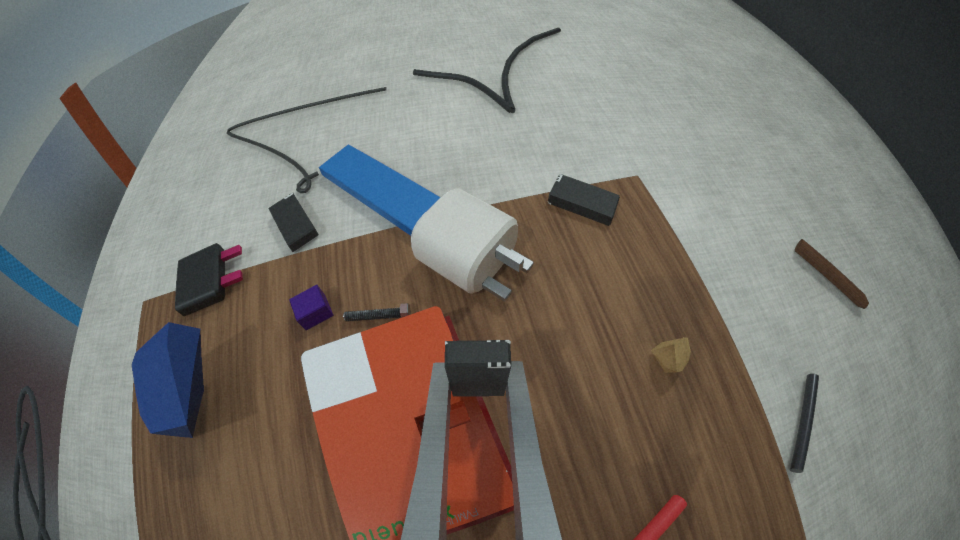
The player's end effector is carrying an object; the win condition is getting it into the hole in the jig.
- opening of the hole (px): (442, 419)
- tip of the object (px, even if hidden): (478, 386)
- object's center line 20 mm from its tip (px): (478, 373)
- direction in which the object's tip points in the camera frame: [0.00, 0.51, 0.86]
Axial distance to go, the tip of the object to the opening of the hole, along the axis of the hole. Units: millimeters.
Can't tell exactly when looking along the axis: roughly 0 to 14 mm. A side view would settle it.
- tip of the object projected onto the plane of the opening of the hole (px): (478, 388)
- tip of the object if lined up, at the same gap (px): (441, 418)
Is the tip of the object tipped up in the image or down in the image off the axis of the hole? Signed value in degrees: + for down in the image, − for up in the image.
1
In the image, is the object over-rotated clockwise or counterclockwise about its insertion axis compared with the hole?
clockwise
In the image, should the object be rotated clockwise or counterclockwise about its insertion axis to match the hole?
counterclockwise
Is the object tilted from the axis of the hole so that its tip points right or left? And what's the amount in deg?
1 degree left
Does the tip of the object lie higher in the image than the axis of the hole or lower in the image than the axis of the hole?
higher
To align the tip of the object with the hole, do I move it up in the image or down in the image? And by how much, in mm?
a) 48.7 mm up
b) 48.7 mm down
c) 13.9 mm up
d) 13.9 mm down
d
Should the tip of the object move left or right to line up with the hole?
left
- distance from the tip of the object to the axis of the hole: 20.9 mm
